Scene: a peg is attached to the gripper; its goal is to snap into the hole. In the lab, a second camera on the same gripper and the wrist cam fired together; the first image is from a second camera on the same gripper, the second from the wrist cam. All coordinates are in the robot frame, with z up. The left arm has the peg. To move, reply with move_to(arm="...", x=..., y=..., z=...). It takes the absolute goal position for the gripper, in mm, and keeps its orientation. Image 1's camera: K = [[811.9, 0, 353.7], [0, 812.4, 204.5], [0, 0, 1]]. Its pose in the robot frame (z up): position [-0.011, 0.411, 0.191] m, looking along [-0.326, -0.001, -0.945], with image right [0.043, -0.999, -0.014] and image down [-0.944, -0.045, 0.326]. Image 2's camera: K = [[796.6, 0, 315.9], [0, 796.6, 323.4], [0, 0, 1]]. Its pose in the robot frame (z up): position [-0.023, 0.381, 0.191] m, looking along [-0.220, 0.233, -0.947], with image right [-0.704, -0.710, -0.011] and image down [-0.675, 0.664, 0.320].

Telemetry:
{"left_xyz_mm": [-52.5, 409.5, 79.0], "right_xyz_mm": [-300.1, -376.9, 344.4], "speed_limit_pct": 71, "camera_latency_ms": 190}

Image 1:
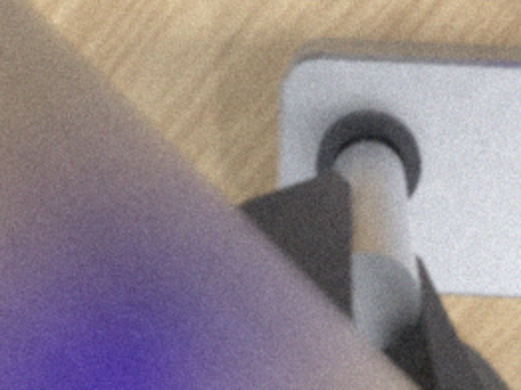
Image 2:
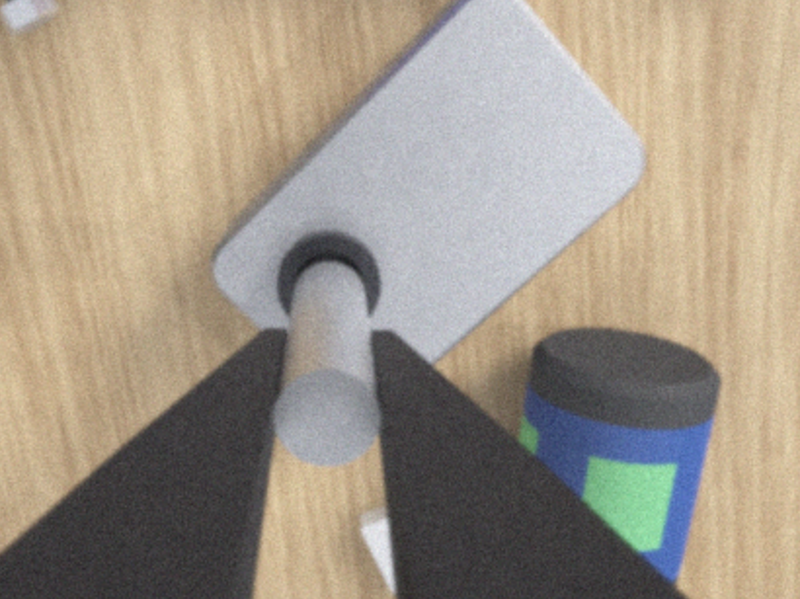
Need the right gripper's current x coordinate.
-300.1
